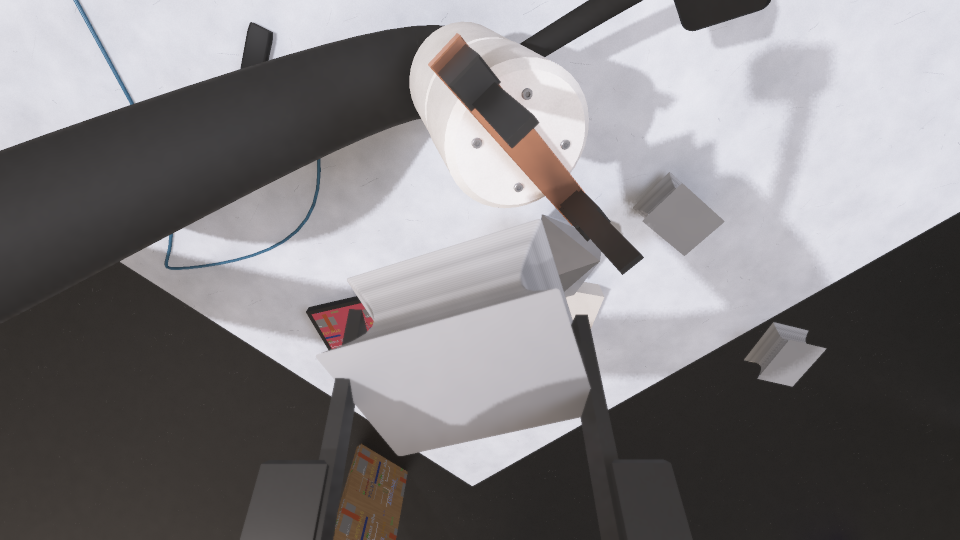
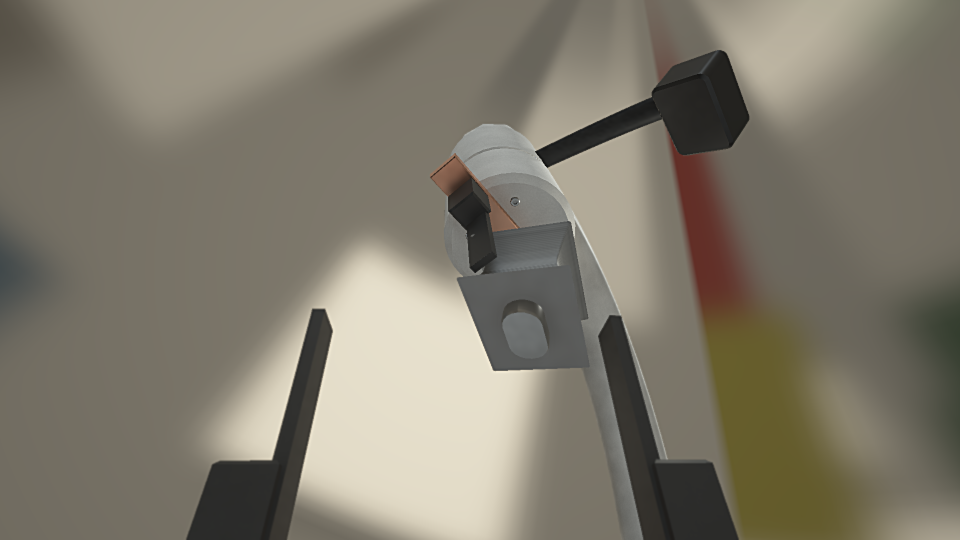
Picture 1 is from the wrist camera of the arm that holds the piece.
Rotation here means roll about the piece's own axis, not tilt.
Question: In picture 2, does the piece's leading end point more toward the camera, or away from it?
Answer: toward
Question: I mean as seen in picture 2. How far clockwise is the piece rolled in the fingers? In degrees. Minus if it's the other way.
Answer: 23.4
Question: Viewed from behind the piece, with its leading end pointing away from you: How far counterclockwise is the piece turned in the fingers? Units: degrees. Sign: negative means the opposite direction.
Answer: 23.4
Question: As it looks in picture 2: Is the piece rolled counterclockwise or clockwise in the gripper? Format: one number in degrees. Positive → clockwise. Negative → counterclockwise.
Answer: 23.4
